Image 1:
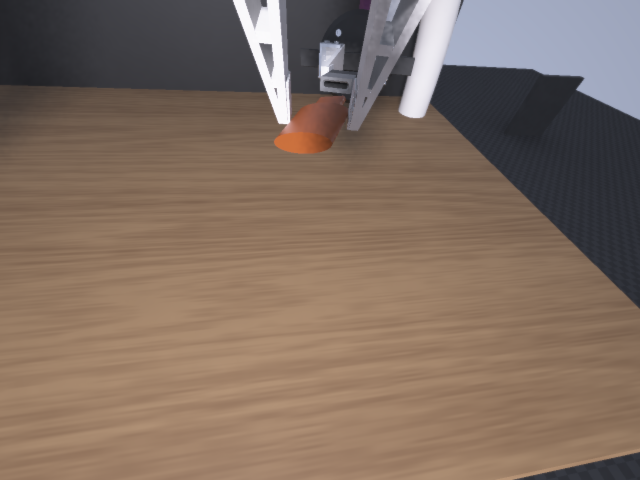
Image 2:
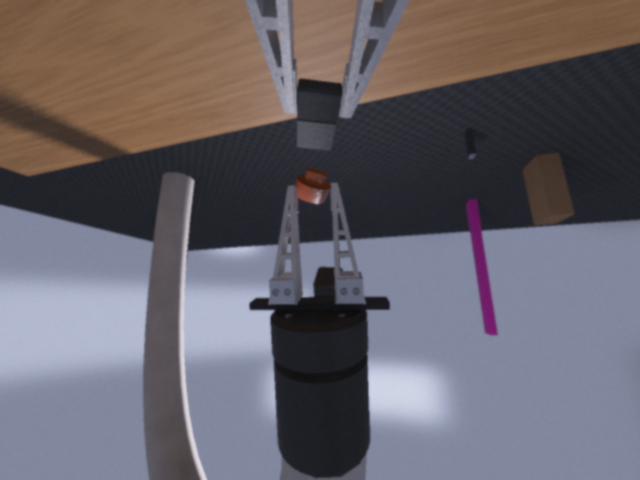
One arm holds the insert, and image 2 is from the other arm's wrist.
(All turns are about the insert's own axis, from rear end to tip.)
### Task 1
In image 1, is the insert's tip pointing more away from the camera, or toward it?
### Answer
Away
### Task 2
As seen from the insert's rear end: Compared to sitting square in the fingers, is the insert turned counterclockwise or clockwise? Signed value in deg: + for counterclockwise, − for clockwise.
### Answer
14
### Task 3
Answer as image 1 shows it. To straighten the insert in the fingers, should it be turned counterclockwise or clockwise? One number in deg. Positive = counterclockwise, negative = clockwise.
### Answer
-14
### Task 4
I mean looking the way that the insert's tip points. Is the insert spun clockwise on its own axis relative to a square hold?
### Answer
No
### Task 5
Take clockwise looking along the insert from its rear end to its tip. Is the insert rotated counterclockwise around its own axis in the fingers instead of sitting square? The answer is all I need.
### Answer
Yes
